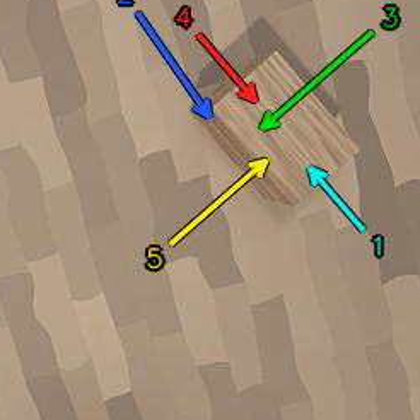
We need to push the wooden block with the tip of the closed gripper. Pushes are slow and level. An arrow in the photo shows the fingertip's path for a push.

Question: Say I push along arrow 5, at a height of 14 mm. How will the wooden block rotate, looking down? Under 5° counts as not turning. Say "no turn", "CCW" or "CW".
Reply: CCW
